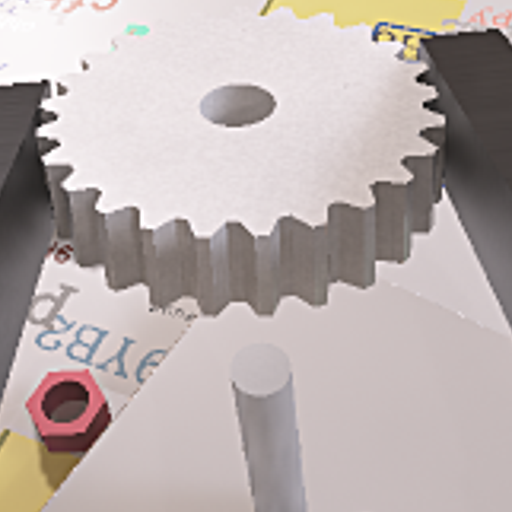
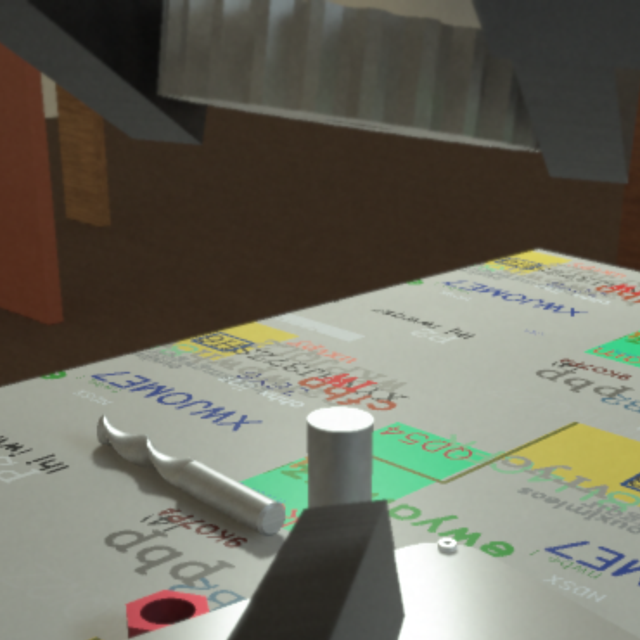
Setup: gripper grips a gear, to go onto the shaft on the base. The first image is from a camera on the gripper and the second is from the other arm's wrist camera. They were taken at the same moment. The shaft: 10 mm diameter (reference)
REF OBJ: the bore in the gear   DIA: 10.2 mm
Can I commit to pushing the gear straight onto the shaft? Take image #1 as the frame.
Not yet. Swing the gear's back end 3 degrees to the left and 10 degrees toward the viewer, pivoting on its bottom. Move the gear 1.3 mm to the left and 2.7 mm toward the viewer. Then guide it straight on.
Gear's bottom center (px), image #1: (242, 179)
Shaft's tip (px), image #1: (260, 368)
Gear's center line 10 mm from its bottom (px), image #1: (238, 120)
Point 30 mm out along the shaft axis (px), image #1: (243, 253)
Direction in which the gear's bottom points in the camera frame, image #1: [0.09, 0.83, 0.54]
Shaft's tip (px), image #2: (340, 418)
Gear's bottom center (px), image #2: (356, 124)
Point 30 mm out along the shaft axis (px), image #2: (342, 219)
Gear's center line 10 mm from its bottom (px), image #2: (364, 48)
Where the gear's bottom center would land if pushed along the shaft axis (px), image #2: (352, 413)
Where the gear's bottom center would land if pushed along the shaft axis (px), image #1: (266, 353)
